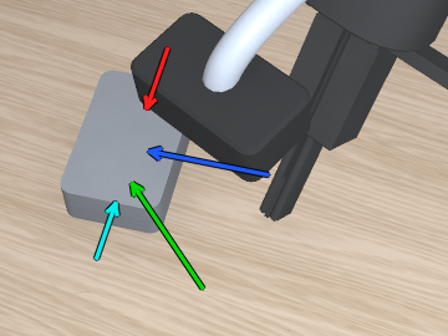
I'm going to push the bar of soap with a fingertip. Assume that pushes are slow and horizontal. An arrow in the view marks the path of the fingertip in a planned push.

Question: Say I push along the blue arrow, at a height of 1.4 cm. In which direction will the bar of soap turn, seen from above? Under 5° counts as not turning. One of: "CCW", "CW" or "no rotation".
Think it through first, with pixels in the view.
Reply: The push goes from [267, 174] to [150, 151].
In the view, it goes mostly left.
The center of mass is at [131, 149].
The push's line passes through the center of mass.
Pushing left, through the center of mass, slides it with almost no turn.
Answer: no rotation
